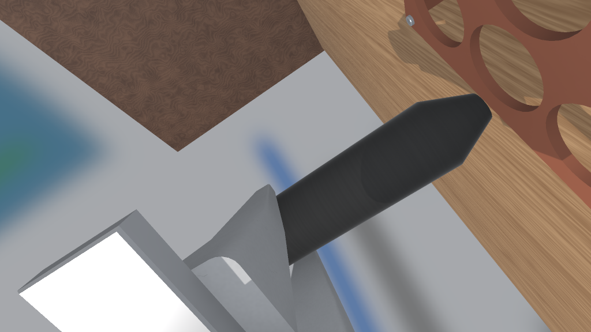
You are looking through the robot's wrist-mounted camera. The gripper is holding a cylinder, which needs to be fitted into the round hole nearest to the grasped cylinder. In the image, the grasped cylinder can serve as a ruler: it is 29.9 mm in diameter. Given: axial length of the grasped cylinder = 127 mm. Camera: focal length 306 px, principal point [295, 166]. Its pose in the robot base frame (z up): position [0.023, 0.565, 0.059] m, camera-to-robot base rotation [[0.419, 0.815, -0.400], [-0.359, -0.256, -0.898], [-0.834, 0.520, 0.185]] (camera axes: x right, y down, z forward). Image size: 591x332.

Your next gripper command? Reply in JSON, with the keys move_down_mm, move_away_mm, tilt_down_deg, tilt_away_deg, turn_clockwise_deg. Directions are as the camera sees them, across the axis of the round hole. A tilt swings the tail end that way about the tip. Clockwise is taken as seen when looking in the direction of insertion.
{"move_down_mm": -7.4, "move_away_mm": -9.1, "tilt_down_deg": -2, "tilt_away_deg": -4, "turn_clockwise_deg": 0}

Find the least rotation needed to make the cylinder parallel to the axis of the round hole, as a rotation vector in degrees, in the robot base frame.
[-4, -1, 0]

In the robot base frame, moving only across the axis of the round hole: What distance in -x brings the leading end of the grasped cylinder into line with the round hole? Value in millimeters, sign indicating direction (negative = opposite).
4

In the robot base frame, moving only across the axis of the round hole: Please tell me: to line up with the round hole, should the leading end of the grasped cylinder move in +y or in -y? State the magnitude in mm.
11 mm +y

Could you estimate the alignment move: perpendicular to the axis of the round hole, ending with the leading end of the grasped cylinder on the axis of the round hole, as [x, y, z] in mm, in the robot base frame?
[-4.3, 10.9, 0.0]
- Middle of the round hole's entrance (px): [502, 69]
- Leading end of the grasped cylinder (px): [481, 106]
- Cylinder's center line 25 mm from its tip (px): [421, 143]
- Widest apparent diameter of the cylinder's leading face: 32 px
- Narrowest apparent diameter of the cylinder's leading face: 11 px
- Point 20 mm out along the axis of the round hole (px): [449, 101]
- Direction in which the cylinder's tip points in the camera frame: [0.80, -0.55, -0.25]

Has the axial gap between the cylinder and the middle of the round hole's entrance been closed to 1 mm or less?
No
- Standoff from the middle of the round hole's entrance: 9 mm
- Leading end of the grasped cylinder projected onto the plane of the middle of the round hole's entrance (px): [503, 93]
